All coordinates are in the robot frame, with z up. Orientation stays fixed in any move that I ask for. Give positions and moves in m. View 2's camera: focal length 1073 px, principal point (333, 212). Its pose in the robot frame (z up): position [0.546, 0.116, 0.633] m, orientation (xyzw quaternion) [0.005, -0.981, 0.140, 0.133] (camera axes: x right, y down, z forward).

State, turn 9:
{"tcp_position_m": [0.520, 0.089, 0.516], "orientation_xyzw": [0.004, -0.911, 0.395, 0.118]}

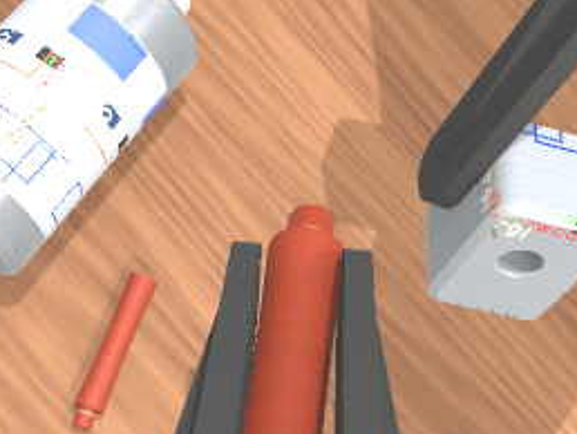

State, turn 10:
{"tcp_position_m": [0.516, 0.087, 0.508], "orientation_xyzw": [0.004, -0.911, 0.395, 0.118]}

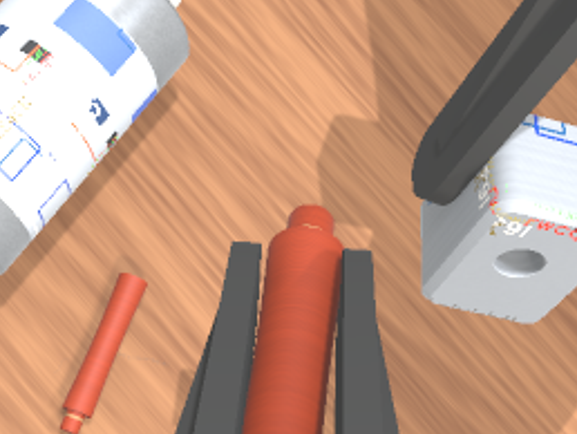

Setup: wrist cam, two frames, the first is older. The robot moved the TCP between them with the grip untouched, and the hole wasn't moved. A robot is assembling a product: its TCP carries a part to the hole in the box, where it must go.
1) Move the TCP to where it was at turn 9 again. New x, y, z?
[0.520, 0.089, 0.516]
